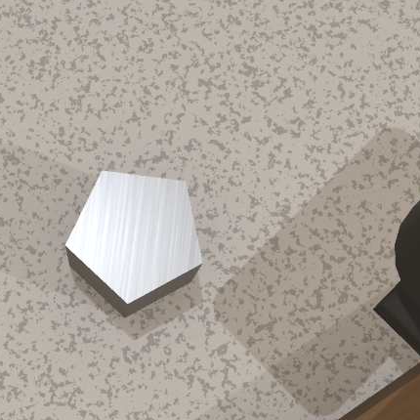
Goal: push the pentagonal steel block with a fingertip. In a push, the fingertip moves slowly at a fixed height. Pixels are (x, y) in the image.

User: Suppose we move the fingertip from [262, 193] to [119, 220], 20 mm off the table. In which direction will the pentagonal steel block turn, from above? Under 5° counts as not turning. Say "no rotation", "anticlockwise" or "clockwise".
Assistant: anticlockwise
